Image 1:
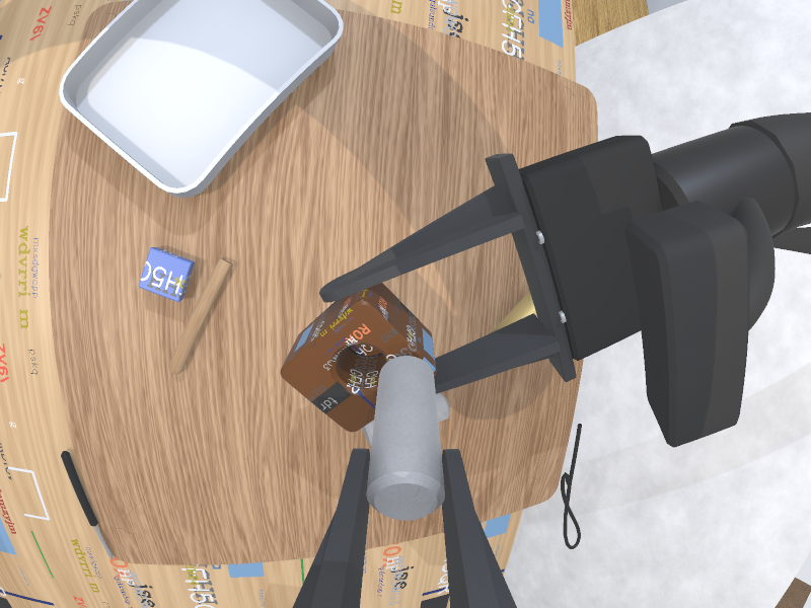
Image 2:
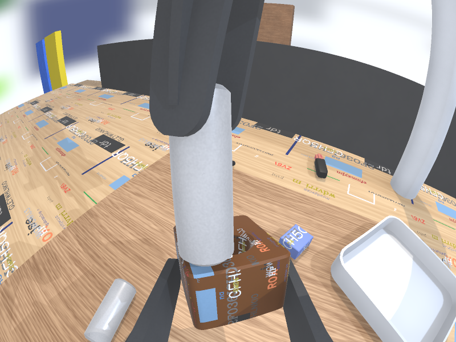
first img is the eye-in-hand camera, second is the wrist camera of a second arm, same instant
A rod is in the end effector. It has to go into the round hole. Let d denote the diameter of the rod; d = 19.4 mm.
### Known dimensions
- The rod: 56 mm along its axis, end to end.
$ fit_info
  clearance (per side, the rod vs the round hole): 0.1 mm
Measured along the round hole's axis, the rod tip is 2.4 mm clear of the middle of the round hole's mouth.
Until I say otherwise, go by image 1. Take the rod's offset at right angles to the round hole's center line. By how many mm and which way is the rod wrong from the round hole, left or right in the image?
16.4 mm right
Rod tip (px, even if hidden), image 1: (406, 376)
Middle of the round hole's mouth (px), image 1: (361, 370)
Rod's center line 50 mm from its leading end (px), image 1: (405, 484)
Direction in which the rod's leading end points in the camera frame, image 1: [0.00, -0.41, 0.91]
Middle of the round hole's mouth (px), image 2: (227, 241)
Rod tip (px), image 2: (206, 254)
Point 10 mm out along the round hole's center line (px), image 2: (226, 219)
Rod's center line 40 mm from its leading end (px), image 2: (200, 139)
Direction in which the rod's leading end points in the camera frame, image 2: [0.02, 0.98, 0.18]
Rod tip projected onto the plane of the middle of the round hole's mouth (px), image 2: (207, 260)
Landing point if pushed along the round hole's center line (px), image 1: (406, 372)
